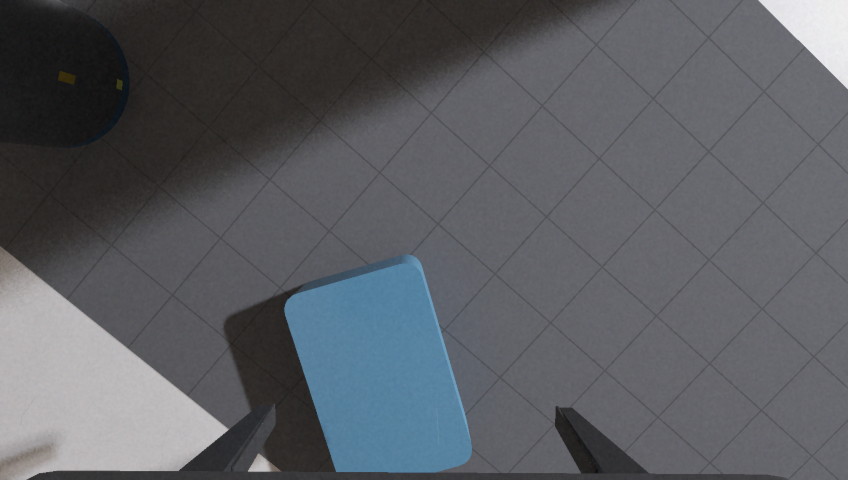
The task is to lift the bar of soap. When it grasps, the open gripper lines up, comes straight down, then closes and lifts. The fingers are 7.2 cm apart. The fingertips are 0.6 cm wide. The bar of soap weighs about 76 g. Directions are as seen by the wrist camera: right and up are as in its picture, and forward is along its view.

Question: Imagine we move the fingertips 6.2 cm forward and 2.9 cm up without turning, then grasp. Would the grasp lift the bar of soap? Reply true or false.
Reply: false

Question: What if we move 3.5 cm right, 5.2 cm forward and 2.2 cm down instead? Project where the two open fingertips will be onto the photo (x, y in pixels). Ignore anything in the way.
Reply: (416, 427) and (616, 428)
